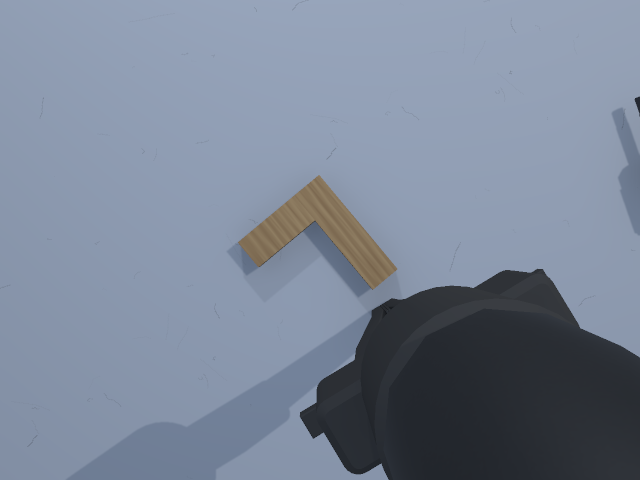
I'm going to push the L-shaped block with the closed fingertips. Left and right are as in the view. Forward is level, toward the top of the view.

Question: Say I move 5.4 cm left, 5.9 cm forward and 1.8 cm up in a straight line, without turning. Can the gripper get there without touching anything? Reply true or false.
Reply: false
